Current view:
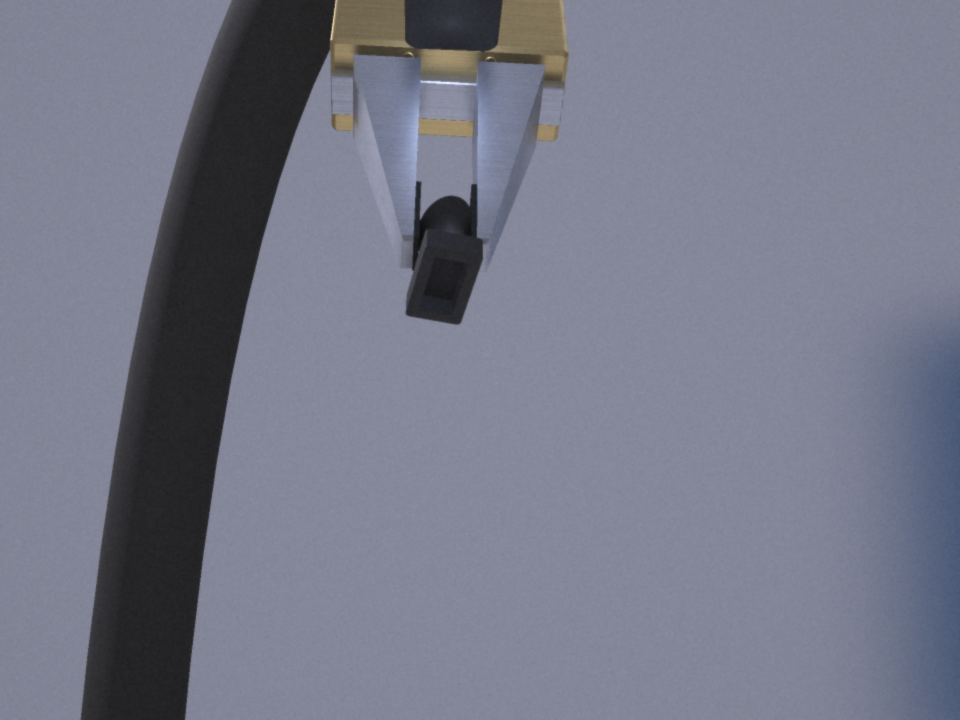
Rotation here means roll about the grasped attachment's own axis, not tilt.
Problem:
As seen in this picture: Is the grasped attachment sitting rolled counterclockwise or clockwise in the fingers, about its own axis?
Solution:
Clockwise
